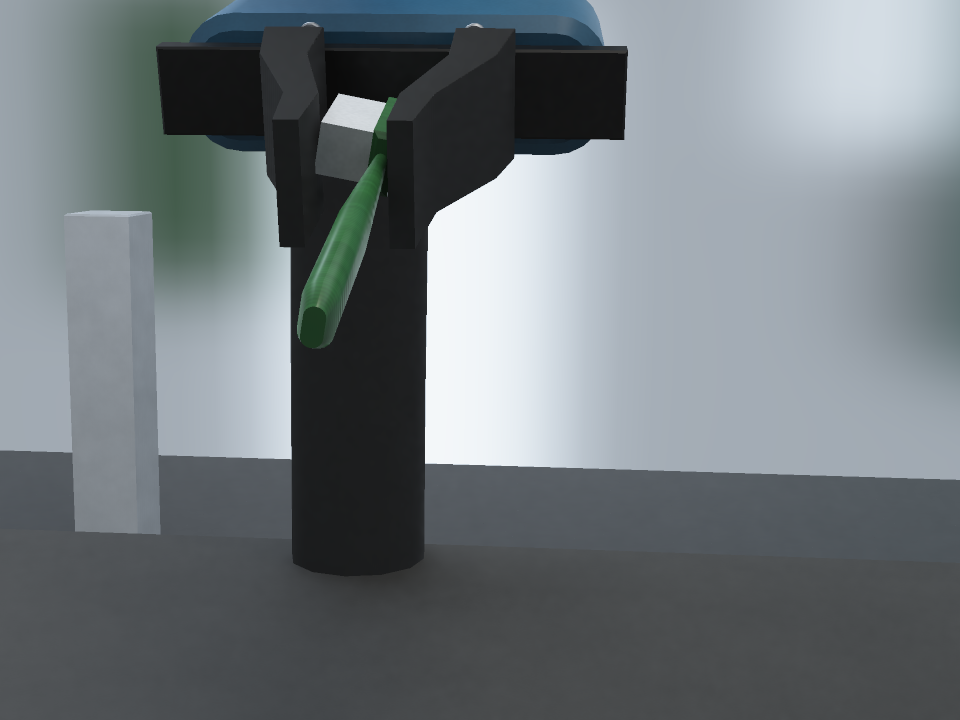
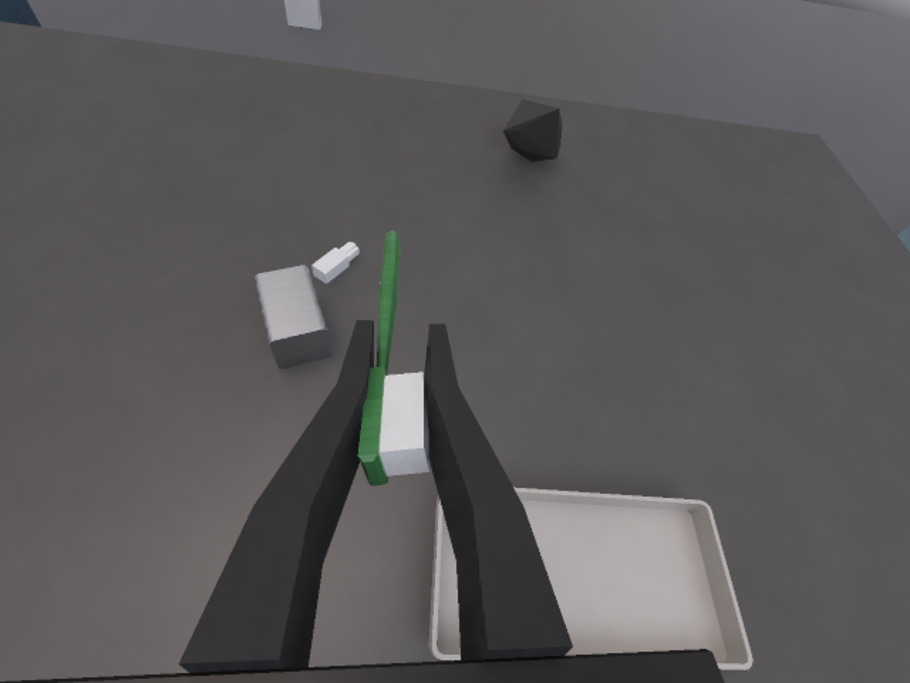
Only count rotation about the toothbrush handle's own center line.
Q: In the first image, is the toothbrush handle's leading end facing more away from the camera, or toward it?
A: toward
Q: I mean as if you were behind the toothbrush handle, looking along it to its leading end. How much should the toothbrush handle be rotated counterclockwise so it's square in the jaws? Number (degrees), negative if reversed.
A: -11
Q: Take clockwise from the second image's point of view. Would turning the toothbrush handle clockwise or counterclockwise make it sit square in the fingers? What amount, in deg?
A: clockwise, 11°
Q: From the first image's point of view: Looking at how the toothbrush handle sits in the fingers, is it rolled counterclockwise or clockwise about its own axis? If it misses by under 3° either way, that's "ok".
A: clockwise
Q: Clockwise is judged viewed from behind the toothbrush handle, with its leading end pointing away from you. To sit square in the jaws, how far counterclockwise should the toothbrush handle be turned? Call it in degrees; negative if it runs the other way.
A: -11
